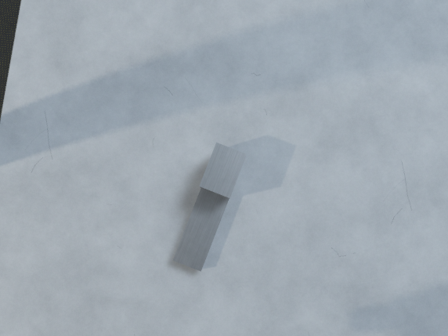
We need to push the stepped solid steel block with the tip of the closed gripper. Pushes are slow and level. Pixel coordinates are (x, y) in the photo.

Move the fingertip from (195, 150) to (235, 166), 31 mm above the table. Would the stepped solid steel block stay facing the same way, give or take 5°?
No.
